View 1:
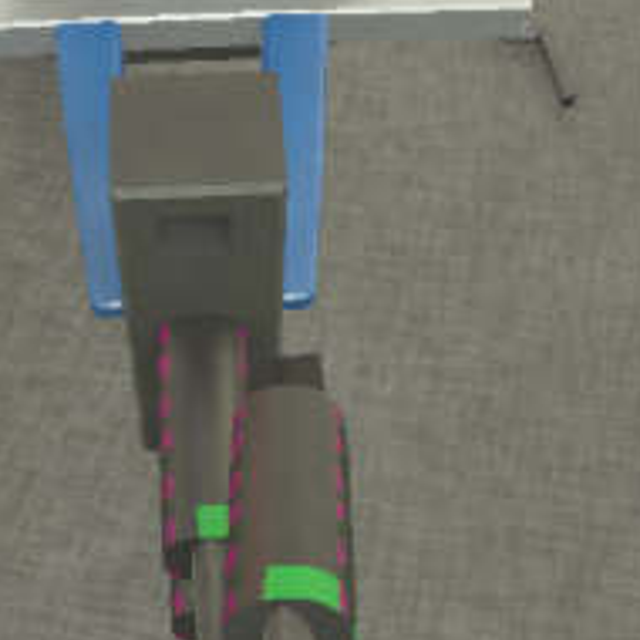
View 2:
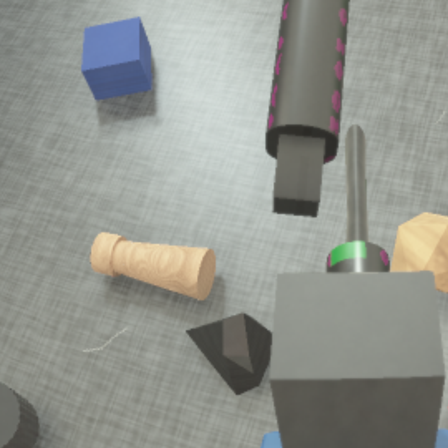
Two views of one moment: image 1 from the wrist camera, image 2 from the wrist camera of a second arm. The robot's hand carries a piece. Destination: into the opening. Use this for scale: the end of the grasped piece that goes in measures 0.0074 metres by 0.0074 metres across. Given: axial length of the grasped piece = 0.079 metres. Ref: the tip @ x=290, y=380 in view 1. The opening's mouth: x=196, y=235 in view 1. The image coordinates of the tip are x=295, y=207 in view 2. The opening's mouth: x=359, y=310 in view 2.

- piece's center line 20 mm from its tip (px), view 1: x=290, y=498
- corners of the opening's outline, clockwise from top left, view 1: x=159, y=217, x=231, y=214, x=231, y=253, x=162, y=256
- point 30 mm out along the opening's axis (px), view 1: x=206, y=464
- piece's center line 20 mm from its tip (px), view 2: x=306, y=98
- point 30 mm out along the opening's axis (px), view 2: x=356, y=171
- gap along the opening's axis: 21 mm
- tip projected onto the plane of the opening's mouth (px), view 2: x=289, y=308
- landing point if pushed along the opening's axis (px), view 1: x=278, y=228
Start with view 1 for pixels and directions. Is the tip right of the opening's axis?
yes
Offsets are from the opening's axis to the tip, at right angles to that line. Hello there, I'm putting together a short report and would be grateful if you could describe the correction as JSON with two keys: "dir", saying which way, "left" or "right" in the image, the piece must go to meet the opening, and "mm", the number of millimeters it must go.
{"dir": "left", "mm": 10}
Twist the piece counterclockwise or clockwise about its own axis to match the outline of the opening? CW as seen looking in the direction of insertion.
clockwise
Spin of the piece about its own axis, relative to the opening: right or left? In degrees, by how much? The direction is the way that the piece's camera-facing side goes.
left, 7 deg
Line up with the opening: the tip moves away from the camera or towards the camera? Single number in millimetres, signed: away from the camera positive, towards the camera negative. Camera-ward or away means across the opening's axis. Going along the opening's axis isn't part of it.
0
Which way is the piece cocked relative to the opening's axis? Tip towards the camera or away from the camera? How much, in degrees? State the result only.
away, 25 deg
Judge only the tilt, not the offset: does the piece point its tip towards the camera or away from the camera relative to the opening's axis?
away
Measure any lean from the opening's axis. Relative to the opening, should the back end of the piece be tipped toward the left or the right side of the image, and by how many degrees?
Toward the right side, 4 degrees
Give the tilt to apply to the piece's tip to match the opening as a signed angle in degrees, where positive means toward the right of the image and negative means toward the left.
-4°
